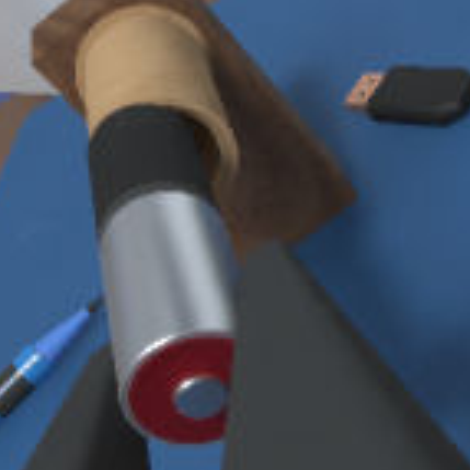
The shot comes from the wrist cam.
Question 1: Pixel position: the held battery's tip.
(141, 152)

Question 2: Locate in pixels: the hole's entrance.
(165, 166)

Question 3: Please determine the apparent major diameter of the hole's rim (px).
113 px

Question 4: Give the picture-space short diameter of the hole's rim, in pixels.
97 px

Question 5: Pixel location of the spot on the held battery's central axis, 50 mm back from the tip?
(178, 304)

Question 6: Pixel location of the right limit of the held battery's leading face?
(194, 140)

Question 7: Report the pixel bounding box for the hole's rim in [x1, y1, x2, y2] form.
[109, 115, 221, 213]

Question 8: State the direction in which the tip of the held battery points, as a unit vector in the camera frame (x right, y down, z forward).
[-0.16, -0.37, 0.91]

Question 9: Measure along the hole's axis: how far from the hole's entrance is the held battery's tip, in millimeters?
1.6 mm

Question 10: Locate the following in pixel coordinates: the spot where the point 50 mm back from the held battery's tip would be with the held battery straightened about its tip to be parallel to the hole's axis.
(172, 311)

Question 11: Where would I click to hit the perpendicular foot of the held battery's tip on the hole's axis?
(166, 169)

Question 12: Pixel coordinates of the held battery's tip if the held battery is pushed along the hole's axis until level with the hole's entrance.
(140, 148)

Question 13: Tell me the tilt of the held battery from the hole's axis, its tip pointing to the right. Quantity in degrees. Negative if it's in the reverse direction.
-1

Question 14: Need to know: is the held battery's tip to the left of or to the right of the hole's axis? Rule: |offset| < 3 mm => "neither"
left

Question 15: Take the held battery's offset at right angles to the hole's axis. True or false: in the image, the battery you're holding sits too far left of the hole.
True

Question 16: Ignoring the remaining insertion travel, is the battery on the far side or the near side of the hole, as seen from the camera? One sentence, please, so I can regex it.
It is on the near side.

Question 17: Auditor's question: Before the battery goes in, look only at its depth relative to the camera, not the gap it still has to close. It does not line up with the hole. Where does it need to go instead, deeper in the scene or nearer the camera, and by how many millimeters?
Deeper in the scene, 5.1 mm

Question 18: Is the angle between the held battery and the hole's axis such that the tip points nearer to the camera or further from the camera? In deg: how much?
further, 1°
